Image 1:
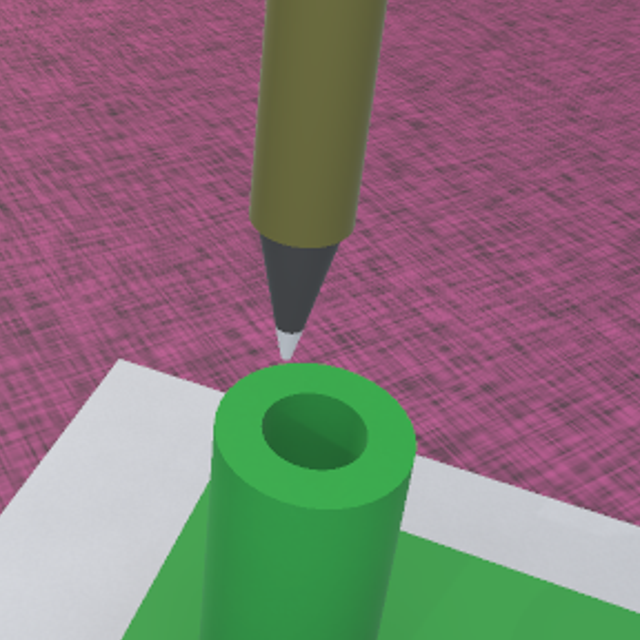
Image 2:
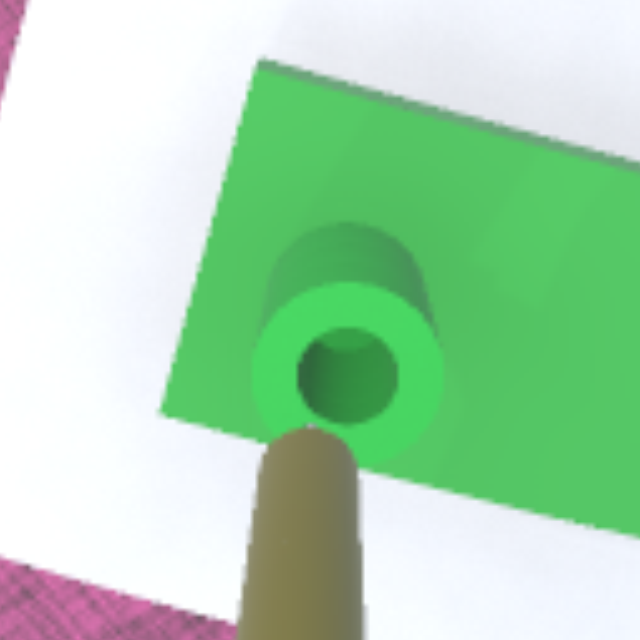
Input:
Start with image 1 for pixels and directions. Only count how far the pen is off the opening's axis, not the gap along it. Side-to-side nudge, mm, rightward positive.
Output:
4.3 mm

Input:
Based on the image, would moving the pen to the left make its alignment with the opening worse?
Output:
Yes

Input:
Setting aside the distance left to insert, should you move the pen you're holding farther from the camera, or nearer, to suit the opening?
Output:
Farther

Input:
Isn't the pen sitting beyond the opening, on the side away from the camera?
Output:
No
